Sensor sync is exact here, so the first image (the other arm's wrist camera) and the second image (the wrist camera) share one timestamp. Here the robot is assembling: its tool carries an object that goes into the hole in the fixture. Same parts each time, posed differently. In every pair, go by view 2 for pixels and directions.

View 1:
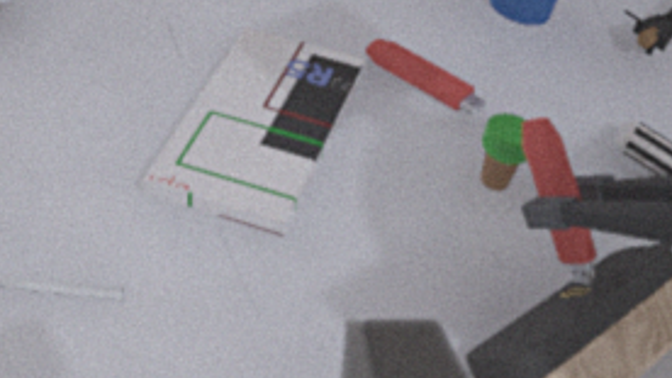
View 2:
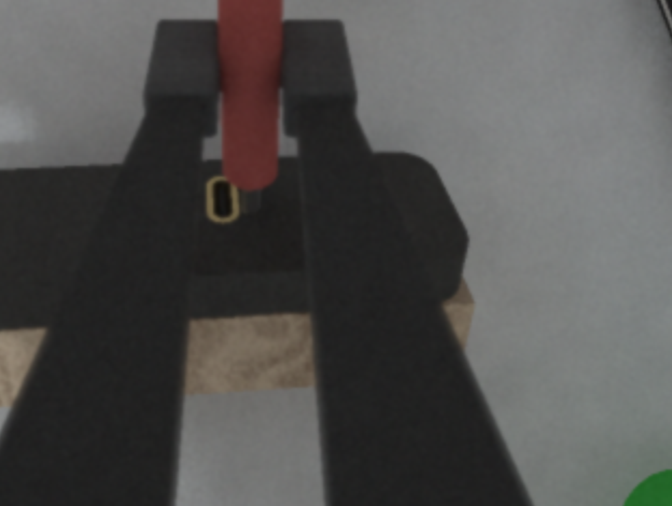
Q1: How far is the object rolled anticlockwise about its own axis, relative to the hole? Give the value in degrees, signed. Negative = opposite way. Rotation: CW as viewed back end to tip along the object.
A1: -4
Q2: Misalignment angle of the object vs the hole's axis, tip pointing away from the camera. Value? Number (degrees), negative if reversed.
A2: 6
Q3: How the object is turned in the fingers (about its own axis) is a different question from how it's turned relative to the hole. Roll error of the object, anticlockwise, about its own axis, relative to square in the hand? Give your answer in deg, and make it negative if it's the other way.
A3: 0
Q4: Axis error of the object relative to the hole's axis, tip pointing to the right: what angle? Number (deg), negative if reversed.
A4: 0
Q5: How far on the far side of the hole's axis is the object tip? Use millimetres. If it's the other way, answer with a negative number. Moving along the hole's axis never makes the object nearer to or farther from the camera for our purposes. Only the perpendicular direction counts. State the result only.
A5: -0.6

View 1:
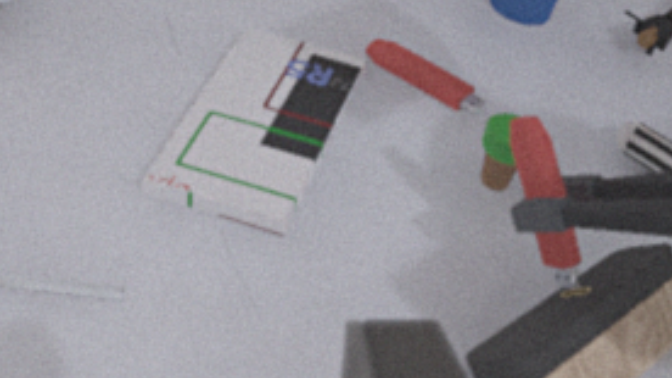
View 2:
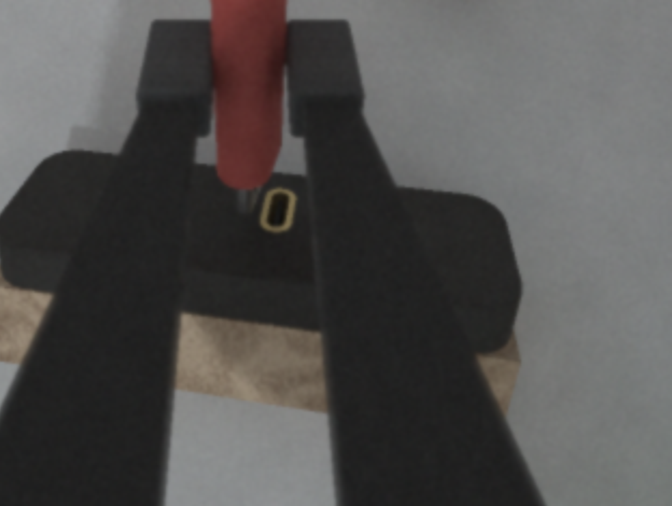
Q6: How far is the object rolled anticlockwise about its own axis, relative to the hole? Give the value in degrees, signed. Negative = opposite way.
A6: -7
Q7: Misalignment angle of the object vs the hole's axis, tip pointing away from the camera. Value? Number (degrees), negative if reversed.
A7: 10
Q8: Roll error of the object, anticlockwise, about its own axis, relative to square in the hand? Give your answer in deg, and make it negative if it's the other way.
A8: -16
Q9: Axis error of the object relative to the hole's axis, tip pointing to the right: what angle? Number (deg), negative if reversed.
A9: 1
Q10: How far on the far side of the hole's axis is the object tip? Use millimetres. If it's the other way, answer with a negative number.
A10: -1.6

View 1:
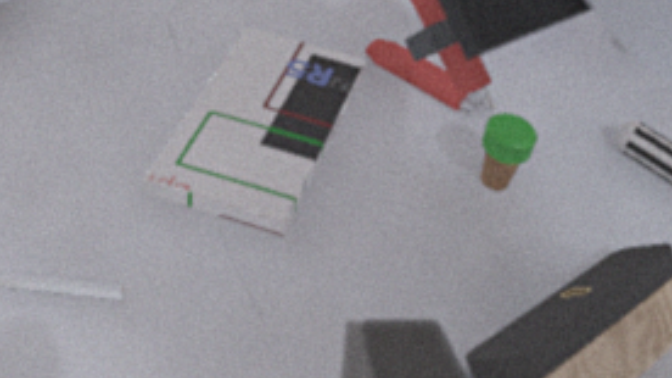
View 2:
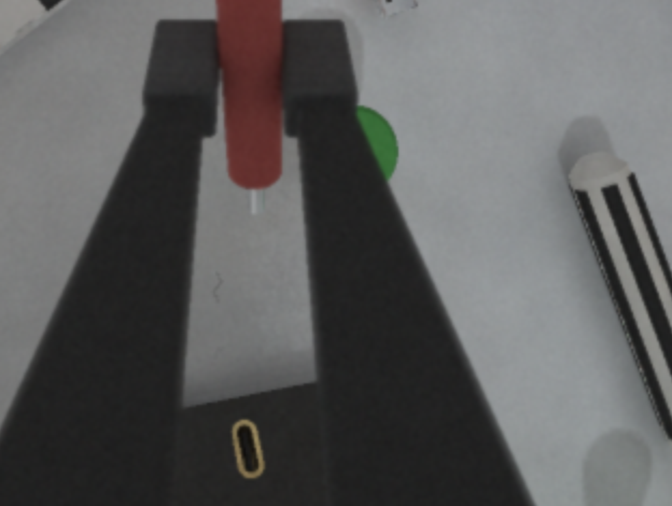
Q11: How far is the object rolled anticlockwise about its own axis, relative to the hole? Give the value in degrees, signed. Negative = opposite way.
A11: -9
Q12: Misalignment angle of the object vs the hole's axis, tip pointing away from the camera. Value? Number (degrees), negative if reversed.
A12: 0
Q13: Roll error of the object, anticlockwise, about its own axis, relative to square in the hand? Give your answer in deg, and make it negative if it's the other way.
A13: 3
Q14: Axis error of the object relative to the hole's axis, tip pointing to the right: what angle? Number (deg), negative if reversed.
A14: 2
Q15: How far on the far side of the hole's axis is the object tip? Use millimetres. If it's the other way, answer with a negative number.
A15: 10.5

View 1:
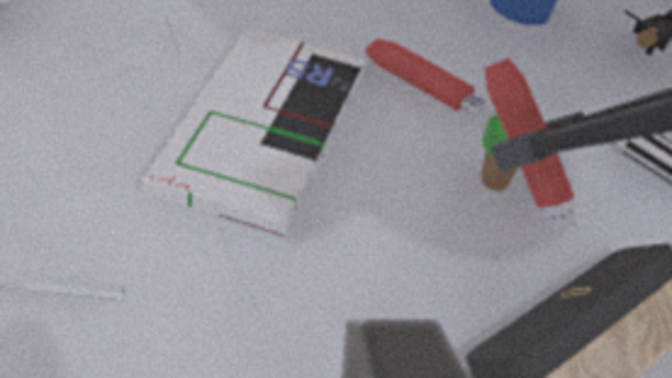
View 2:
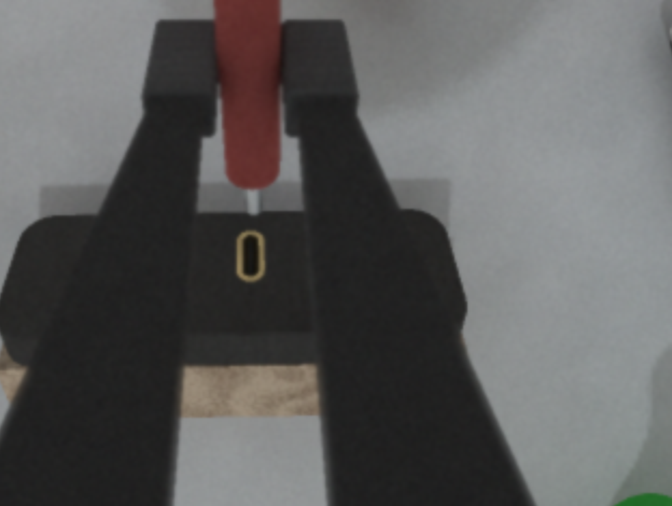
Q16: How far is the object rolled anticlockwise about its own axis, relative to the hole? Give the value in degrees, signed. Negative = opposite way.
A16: -4
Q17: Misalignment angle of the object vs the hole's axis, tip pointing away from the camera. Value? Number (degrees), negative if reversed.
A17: 0
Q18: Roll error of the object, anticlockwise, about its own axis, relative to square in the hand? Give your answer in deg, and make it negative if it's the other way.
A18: -4
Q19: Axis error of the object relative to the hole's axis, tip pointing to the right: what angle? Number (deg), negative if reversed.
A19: 0
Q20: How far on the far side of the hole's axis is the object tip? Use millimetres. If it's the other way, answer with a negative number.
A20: -4.3
